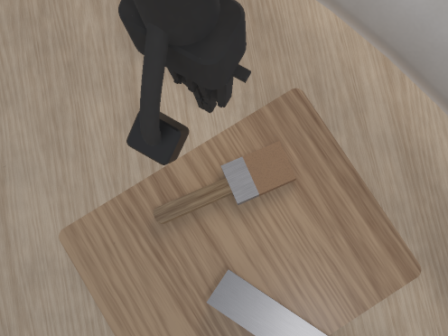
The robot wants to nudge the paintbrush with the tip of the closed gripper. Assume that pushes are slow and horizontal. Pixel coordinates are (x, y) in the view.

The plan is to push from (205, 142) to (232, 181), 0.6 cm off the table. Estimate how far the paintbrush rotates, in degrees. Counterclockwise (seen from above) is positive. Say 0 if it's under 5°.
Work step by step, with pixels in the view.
In the view, it goes mostly down.
The center of mass is at (234, 183).
The push's line passes through the center of mass.
Pushing down, through the center of mass, slides it with almost no turn.
Answer: 0
